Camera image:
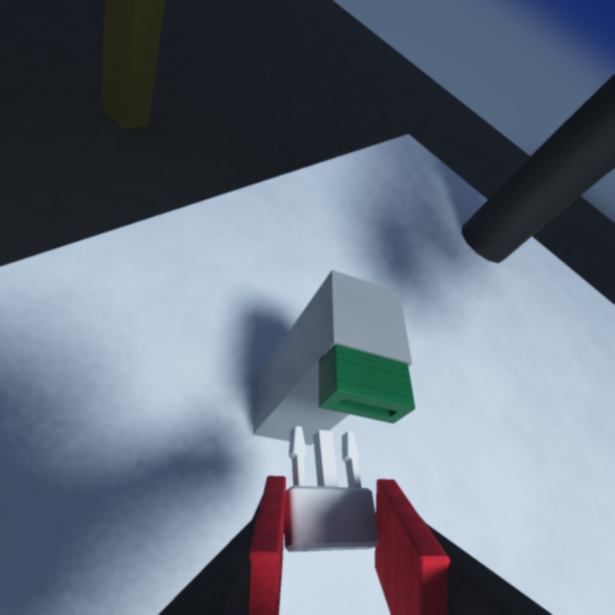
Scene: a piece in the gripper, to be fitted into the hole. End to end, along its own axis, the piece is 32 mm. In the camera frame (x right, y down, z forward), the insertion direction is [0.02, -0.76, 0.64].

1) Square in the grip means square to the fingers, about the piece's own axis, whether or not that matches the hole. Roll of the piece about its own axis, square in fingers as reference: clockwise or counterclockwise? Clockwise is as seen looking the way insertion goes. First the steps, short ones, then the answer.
Across its leading end, its midline runs from (292, 429) to (350, 434)
Square in the fingers, that would run from (290, 433) to (354, 429)
So it's rolled about 22° clockwise
Answer: Clockwise

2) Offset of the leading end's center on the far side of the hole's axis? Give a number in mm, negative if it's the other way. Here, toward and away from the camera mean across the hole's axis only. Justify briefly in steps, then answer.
Leading end at (322, 431), hole at (367, 408)
Gap along the axis ≈ 16.1 mm
Pushed straight in, it lands at (322, 386)
Its miss has a component of 22.9 px toward the camera
Scale that way ≈ 1.27 px/mm
Offset = 22.9 / 1.27 = 18.0 mm
Answer: -18.0

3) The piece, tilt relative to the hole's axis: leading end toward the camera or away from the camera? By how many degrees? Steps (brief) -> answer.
Leading end at (322, 431)
30 mm back along its center line: (333, 538)
If it were straight, that would be at (322, 538)
The difference has a component of 1.0 px away from the camera
At about 0.73 px/mm, that's 1.0 / 0.73 = 1.4 mm
Its back end leans asin(1.4 / 30) = 3° that way, so its leading end points toward the camera
Answer: 3° toward

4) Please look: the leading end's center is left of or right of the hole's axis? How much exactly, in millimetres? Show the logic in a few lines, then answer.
Leading end at (322, 431), hole at (367, 408)
Gap along the axis ≈ 16.1 mm
Pushed straight in, it lands at (322, 386)
Its miss has a component of 44.0 px left
Scale that way ≈ 2.76 px/mm
Offset = 44.0 / 2.76 = 15.9 mm
Answer: 15.9 mm left

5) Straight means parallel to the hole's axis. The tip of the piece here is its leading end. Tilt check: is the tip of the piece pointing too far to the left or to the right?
left

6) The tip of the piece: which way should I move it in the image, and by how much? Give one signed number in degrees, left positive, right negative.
-5°

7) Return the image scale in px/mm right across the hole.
2.7

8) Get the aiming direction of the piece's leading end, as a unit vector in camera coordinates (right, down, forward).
[-0.08, -0.78, 0.62]

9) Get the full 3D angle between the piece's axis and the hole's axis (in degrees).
6
